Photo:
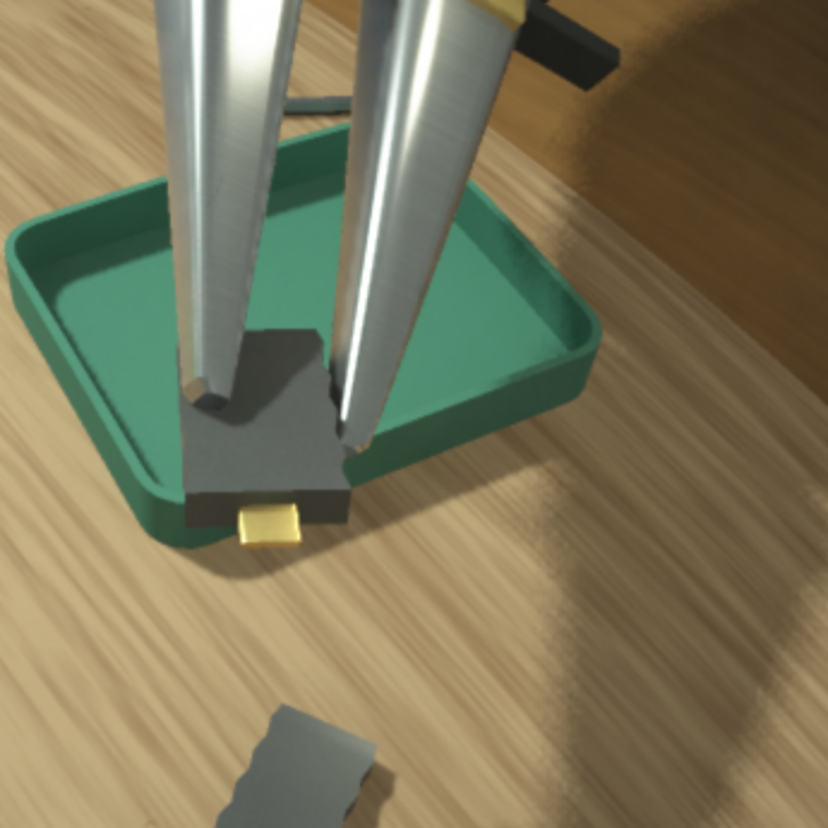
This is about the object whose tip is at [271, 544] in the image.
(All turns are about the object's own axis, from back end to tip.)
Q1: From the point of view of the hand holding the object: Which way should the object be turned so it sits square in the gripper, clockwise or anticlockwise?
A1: Anticlockwise

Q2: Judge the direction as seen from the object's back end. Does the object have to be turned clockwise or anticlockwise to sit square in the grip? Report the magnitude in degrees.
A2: Anticlockwise, 28°

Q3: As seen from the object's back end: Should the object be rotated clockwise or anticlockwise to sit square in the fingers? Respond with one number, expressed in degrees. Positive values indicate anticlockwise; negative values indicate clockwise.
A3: 28
